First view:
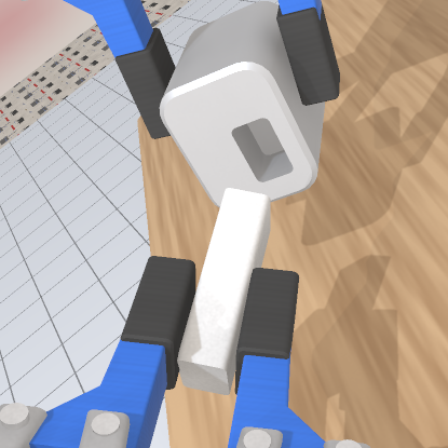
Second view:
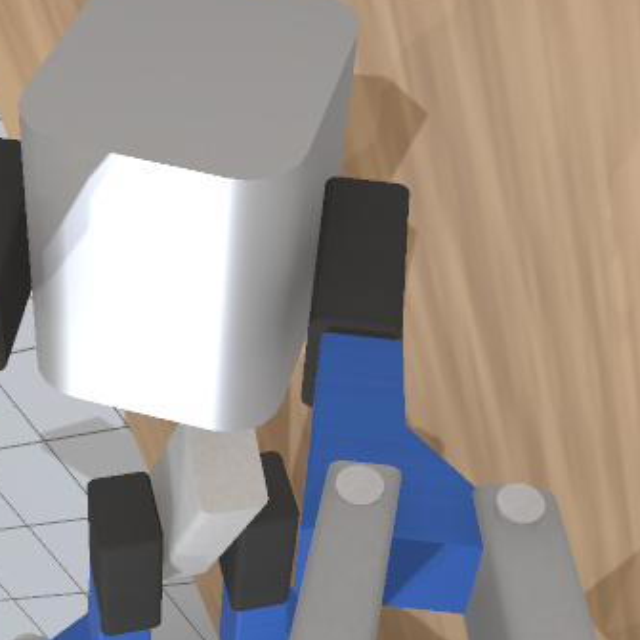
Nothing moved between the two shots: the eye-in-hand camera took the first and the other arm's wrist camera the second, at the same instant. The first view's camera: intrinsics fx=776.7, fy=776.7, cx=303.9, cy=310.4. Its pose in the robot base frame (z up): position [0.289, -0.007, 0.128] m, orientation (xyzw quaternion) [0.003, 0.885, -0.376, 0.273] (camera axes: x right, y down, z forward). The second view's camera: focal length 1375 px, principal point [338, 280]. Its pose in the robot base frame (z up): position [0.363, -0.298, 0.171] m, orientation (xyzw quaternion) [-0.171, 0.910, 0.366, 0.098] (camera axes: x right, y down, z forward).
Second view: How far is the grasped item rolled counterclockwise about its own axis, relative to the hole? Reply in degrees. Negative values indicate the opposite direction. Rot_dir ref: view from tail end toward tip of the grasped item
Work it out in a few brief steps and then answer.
Across its tip, its midline runs from [192, 460] to [259, 451]
Matched to the hole, that would run from [193, 443] to [257, 468]
So it's rolled about 30° clockwise
Final answer: -30
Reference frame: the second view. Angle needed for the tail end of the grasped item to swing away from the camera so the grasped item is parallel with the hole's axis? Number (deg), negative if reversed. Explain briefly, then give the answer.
Tip at [225, 455]
30 mm back along its center line: [186, 511]
If it were straight, that would be at [218, 576]
The difference has a component of 53.6 px away from the camera
At about 5.04 px/mm, that's 53.6 / 5.04 = 10.6 mm
Its tail end leans asin(10.6 / 30) = 21° that way, so its tip points toward the camera
Final answer: -21
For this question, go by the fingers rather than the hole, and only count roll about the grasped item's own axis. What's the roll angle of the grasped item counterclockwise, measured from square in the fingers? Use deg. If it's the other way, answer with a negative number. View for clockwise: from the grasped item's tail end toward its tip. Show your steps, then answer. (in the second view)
Across its tip, its midline runs from [192, 460] to [259, 451]
Square in the fingers, that would run from [192, 460] to [259, 451]
So it's rolled about 0°
Final answer: 0
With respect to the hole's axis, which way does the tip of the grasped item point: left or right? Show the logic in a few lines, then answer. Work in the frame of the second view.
Tip at [225, 455]
30 mm back along its center line: [186, 511]
If it were straight, that would be at [218, 576]
The difference has a component of 36.7 px left
At about 6.17 px/mm, that's 36.7 / 6.17 = 5.9 mm
Its tail end leans asin(5.9 / 30) = 11° that way, so its tip points right
Final answer: right
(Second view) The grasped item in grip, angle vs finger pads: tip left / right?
right
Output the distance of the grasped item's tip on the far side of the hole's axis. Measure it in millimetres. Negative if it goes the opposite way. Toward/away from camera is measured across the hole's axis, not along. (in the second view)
-1.5
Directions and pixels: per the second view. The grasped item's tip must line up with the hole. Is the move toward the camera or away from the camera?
away
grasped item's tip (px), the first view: [248, 211]
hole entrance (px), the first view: [262, 151]
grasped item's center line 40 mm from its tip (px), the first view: [204, 375]
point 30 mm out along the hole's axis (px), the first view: [248, 219]
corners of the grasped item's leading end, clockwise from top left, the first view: [224, 186], [270, 195], [270, 234], [228, 226]
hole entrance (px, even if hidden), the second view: [233, 305]
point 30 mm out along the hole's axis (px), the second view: [224, 452]
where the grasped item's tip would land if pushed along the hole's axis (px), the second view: [234, 313]
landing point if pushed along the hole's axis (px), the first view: [262, 145]
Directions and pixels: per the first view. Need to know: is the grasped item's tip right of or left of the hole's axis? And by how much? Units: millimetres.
left, 0.3 mm
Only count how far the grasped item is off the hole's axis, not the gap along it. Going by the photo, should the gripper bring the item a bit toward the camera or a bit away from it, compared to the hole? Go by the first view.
A bit away from the camera, 1.5 mm.
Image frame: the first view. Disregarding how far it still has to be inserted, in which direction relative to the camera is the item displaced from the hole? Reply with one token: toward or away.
toward
